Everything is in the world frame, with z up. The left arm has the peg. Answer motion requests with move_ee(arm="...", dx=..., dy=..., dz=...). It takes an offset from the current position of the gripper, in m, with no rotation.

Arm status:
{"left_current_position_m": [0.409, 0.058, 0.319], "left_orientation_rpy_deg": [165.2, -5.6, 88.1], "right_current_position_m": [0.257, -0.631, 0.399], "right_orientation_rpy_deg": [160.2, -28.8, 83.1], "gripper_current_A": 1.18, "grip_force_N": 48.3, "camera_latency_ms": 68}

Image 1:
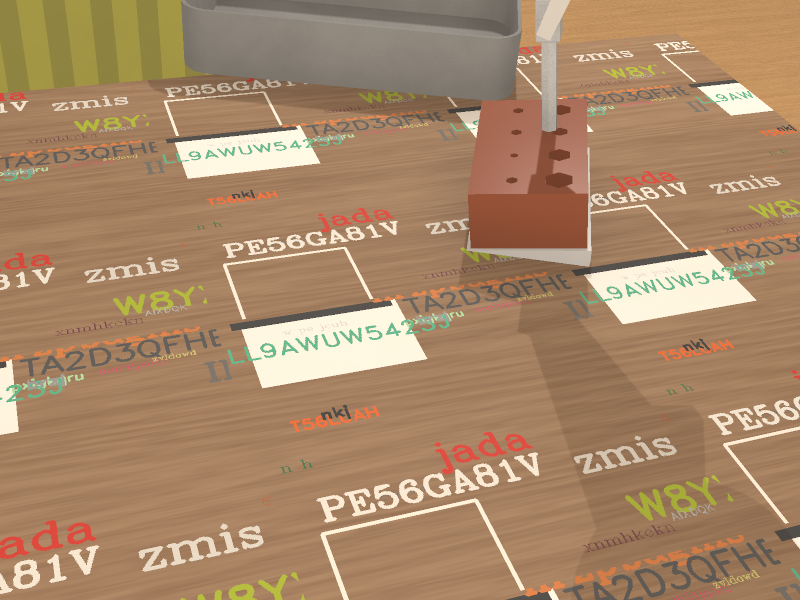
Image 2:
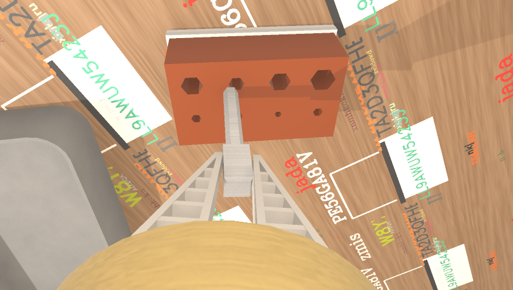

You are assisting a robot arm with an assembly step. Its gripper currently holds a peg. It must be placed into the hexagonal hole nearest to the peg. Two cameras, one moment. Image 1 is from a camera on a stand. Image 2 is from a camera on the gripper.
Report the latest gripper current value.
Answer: 1.18 A
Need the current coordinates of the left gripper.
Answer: [0.409, 0.058, 0.319]
